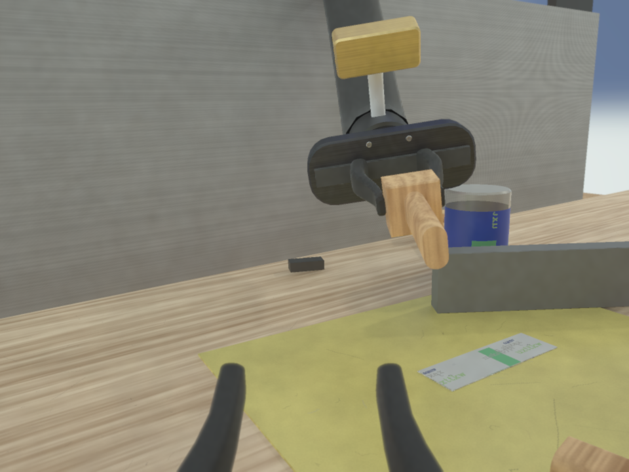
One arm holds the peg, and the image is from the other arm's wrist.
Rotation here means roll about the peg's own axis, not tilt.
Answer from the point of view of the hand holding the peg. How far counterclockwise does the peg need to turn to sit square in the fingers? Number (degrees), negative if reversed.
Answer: 0
